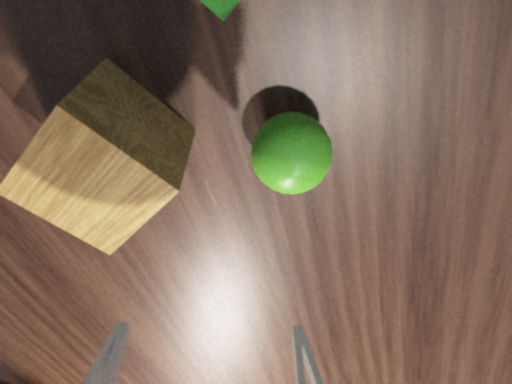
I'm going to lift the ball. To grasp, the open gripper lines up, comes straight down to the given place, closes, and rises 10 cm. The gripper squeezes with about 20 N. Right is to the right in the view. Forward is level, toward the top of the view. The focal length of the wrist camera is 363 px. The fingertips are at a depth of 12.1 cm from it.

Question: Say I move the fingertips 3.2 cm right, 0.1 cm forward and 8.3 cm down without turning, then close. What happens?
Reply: It slips out of the fingers as they lift.

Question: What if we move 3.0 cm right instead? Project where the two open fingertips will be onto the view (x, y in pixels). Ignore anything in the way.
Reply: [219, 326] and [380, 329]

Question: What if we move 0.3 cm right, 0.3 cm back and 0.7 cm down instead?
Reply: [143, 311] and [297, 314]

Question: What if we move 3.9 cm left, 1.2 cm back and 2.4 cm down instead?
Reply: [55, 290] and [190, 293]
